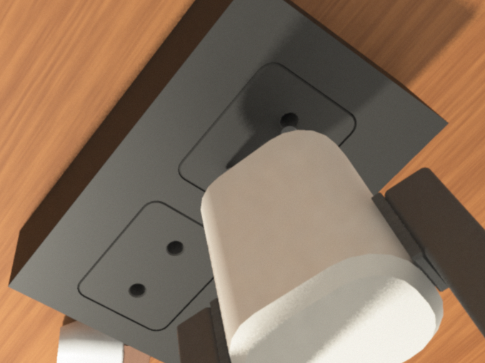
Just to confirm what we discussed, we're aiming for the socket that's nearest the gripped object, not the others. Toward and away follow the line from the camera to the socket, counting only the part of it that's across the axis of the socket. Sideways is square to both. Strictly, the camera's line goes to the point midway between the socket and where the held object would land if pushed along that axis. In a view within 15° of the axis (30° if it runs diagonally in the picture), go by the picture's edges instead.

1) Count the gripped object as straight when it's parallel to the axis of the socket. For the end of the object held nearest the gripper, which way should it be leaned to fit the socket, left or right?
right

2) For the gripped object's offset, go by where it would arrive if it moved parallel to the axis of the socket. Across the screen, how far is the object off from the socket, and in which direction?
2.4 mm to the left

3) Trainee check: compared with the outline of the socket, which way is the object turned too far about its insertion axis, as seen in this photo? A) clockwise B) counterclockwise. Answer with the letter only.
A
